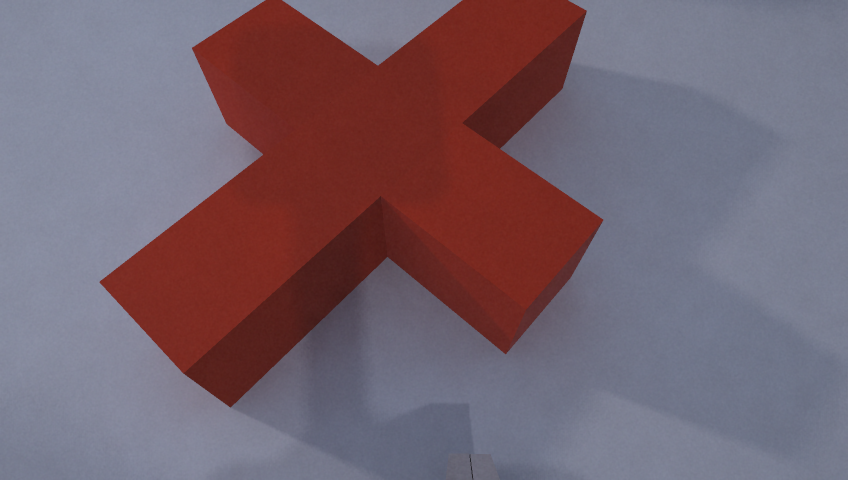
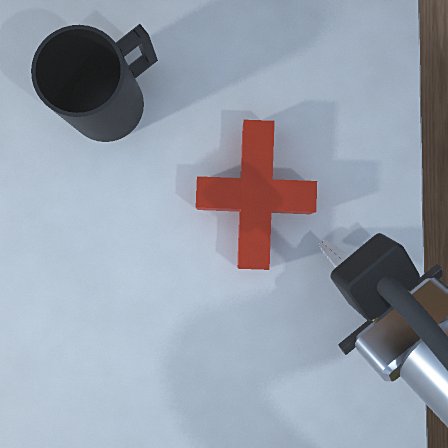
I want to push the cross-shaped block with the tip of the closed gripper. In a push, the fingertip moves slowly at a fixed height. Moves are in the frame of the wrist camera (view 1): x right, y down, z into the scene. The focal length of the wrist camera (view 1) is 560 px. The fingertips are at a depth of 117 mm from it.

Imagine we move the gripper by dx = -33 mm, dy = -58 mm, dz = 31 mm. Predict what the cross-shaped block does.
It slides, and turns clockwise by about 15° (seen from above).
